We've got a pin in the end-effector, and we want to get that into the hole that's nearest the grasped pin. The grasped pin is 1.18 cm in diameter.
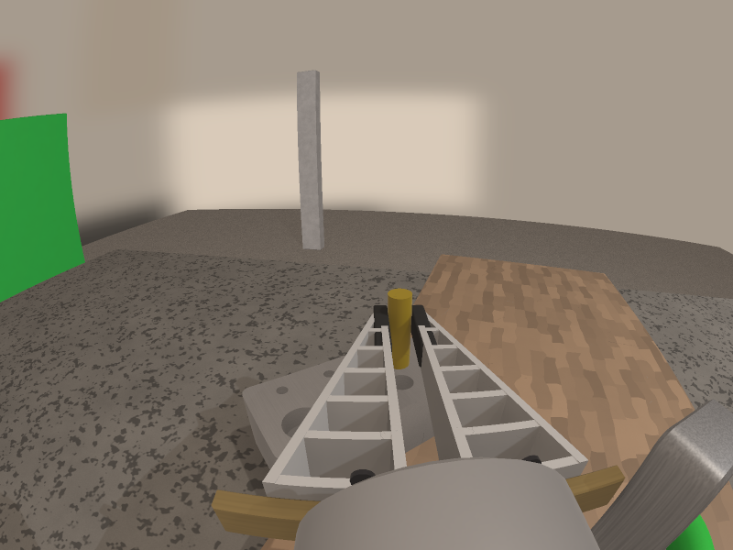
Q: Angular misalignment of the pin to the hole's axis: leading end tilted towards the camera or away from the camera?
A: away
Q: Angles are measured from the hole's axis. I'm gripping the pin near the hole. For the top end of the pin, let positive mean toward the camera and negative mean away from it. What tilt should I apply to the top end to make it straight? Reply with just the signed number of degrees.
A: -2
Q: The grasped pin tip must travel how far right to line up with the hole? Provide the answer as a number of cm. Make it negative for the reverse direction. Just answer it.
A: 0.2
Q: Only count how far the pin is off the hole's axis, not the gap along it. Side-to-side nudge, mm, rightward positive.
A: 2 mm
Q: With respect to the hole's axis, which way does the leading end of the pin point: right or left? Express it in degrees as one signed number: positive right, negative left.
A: 1
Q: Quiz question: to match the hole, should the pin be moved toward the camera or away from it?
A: Toward it
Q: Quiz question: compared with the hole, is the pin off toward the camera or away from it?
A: Away from it
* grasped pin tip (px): (398, 362)
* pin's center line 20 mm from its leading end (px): (399, 331)
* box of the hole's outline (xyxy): [389, 374, 413, 389]
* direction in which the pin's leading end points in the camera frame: [0.02, 0.92, 0.39]
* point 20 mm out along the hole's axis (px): (403, 351)
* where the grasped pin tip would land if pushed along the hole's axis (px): (397, 379)
